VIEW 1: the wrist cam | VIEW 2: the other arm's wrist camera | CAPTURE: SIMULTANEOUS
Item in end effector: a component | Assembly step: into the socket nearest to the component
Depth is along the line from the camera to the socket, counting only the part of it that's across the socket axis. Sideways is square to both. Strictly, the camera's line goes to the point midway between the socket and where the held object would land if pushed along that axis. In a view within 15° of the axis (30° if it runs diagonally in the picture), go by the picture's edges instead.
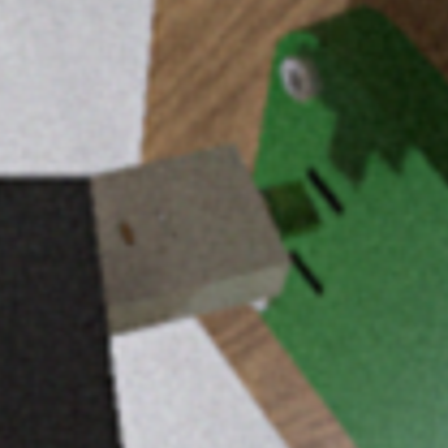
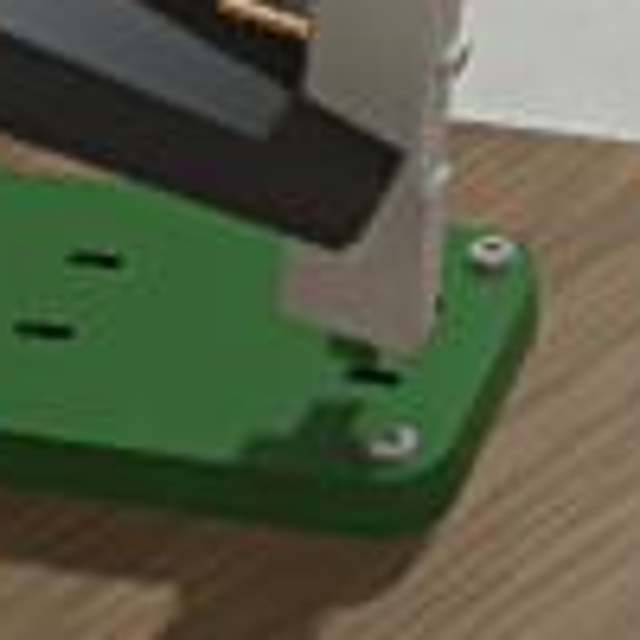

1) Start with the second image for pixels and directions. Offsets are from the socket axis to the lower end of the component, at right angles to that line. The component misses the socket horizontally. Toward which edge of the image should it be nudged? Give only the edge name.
right
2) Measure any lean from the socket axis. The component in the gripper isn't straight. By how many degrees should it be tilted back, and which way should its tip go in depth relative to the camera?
6°, tip toward the camera
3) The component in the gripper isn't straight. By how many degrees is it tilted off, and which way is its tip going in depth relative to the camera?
6°, tip away from the camera
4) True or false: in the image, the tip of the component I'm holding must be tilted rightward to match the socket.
True
